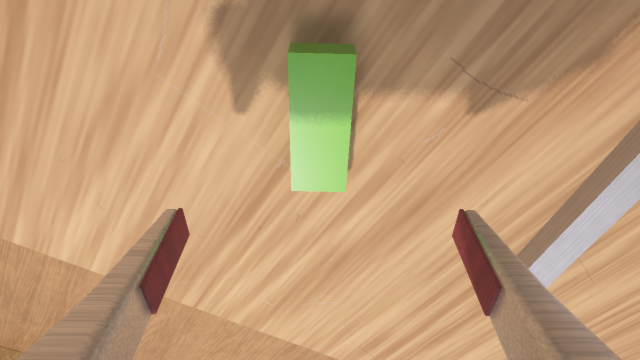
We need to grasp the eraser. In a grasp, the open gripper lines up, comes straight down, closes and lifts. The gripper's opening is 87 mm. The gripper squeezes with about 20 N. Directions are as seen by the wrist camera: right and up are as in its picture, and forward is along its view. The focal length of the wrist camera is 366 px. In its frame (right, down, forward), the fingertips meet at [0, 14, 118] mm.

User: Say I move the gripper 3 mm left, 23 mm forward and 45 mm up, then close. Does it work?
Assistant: Yes.

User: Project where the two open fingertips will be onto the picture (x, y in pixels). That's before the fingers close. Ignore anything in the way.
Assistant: [199, 97] and [424, 98]

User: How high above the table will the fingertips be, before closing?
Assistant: 8 mm
